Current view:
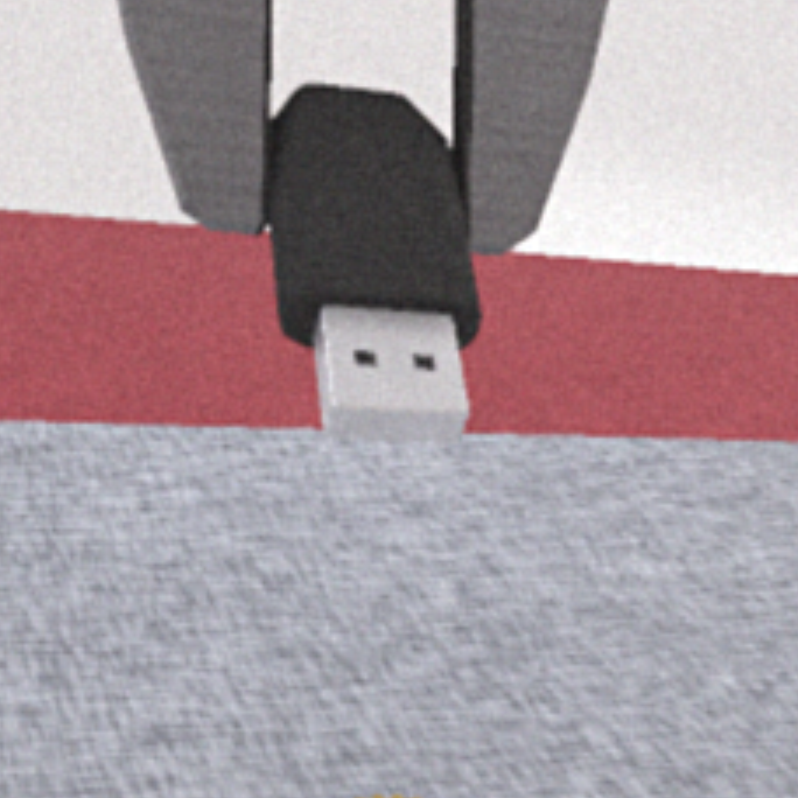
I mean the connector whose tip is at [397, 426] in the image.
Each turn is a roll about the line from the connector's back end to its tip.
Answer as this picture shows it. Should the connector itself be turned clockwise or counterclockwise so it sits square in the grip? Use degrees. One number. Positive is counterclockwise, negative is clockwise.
0.0
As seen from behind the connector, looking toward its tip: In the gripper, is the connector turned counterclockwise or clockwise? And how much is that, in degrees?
0.0°
